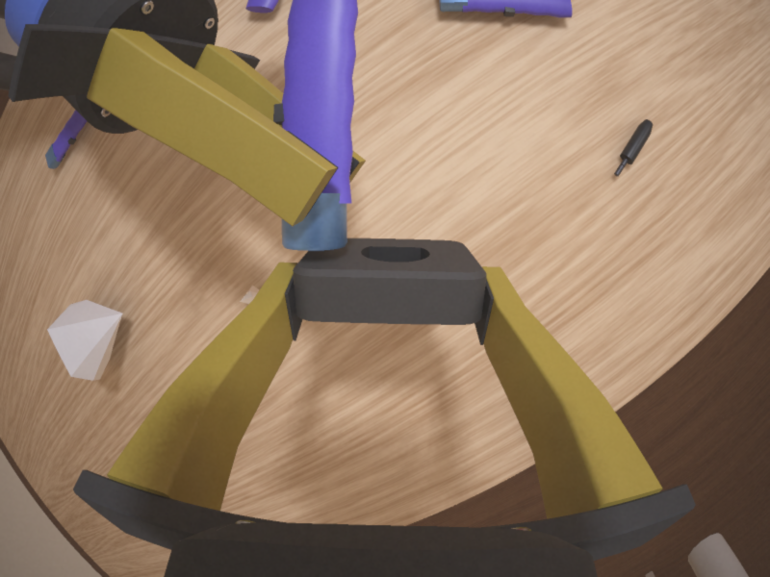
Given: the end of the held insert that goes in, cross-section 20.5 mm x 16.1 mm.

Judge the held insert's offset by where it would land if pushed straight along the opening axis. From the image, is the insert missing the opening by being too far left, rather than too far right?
Yes
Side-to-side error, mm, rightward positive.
-26.4 mm
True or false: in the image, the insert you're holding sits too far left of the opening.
True
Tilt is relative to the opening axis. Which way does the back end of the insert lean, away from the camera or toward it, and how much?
Away from the camera, 6 degrees.
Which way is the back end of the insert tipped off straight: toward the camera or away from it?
The back end is tipped away from the camera.
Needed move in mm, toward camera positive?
-5.7 mm
